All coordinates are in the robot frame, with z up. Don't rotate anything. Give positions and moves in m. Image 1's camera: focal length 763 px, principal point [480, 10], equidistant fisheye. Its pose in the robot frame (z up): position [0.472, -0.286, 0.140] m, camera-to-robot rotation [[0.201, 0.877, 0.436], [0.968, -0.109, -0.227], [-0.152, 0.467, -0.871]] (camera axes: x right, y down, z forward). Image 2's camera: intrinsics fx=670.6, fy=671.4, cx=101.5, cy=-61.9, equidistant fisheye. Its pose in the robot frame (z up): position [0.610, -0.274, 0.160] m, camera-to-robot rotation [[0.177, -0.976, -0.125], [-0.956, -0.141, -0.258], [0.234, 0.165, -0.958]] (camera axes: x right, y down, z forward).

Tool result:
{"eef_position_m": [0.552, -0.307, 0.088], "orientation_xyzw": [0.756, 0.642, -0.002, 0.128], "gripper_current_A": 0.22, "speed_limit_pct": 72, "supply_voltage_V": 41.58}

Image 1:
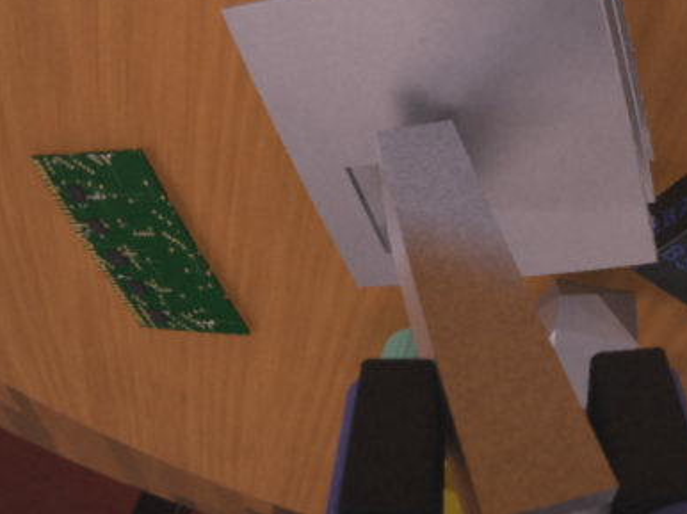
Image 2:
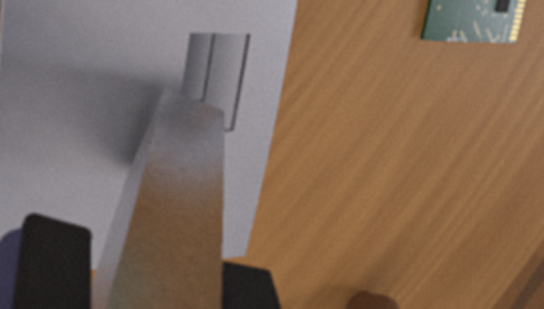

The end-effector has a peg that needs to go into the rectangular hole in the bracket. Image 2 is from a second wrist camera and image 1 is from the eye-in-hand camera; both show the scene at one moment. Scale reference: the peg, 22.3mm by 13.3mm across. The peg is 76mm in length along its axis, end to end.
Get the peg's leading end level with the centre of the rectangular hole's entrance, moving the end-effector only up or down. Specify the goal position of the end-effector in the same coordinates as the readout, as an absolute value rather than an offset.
[0.552, -0.307, 0.083]
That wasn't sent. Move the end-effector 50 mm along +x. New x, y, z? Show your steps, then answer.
Now at [0.552, -0.307, 0.088]
Move by [0.050, 0.000, 0.000]
x: 0.552 + 0.050 = 0.602
y: -0.307 + 0.000 = -0.307
z: 0.088 + 0.000 = 0.088
So: [0.602, -0.307, 0.088]
